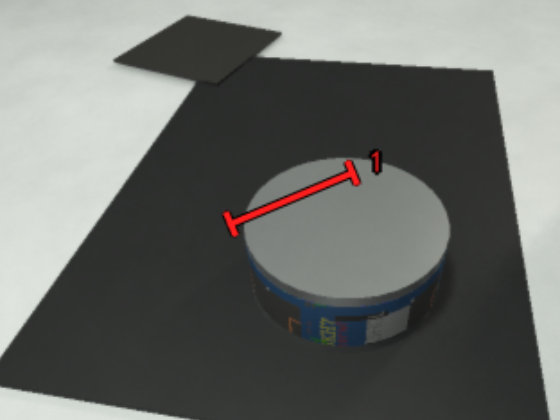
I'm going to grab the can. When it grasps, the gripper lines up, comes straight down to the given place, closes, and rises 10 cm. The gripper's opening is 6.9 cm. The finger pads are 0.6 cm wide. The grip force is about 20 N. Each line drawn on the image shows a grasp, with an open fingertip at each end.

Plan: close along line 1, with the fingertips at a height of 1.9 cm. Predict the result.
A finger catches its edge, and pushes it aside.
